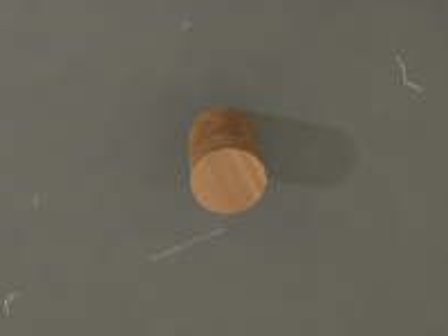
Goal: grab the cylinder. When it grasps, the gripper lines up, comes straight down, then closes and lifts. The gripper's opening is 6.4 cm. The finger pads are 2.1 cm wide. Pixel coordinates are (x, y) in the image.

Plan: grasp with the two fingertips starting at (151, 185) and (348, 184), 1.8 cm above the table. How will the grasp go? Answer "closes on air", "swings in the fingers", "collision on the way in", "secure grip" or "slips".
secure grip
